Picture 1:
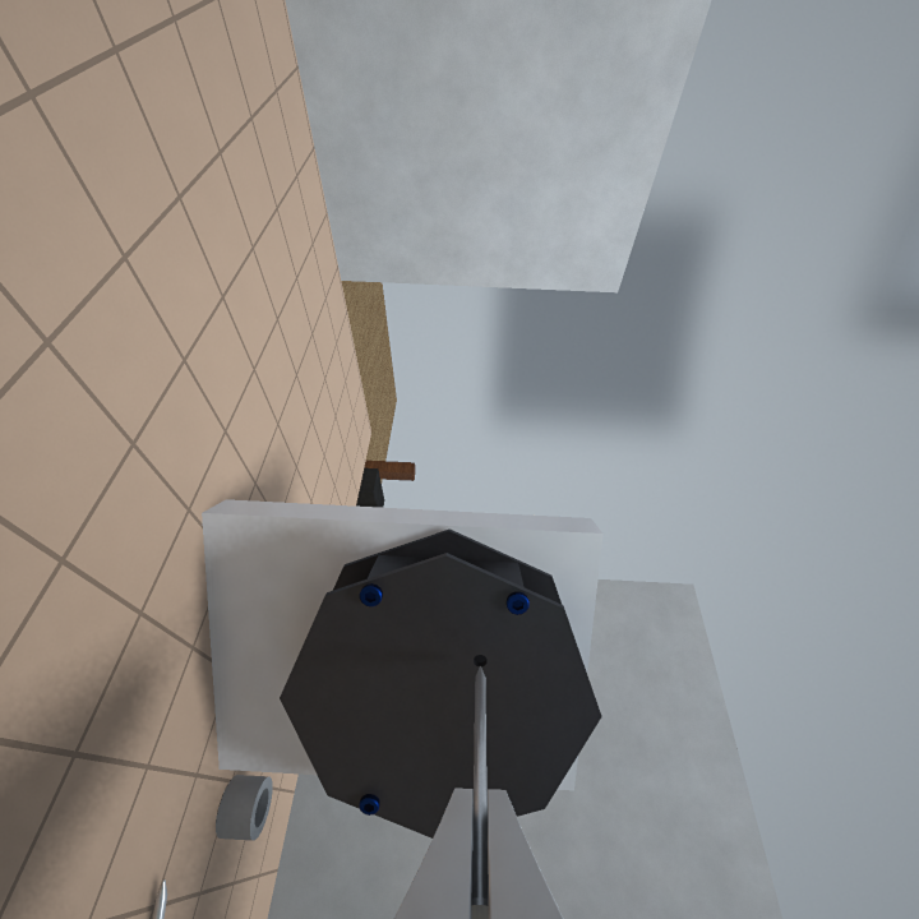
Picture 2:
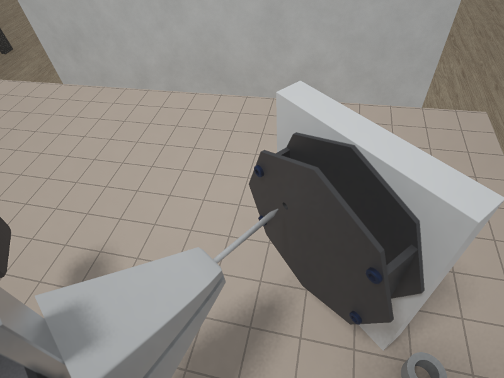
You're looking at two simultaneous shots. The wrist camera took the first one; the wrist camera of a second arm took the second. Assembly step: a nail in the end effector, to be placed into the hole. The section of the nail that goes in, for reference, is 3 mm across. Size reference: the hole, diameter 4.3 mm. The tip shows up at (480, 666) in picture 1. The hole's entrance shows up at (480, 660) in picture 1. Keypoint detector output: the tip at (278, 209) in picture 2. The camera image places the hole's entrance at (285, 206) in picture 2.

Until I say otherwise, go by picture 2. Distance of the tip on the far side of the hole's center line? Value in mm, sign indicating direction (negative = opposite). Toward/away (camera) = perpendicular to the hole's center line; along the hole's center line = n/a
0.5
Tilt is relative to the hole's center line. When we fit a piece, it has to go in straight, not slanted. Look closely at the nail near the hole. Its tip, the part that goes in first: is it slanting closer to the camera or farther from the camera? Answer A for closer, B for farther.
B
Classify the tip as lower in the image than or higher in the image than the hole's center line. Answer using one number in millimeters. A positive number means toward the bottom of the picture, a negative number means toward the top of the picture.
-0.6
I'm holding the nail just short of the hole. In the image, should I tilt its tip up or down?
Down
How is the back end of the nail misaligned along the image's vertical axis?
Tilted down
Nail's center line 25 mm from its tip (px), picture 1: (480, 740)
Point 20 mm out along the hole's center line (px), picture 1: (481, 707)
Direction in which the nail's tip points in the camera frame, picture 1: [0.04, -0.32, 0.95]
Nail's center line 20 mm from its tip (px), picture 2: (249, 232)
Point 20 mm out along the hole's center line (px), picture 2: (253, 226)
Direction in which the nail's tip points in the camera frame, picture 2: [0.73, -0.55, 0.41]
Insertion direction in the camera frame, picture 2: [0.81, -0.47, 0.35]
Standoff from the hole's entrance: 4.0 mm
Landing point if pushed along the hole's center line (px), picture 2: (284, 205)
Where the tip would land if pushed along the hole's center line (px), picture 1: (480, 658)
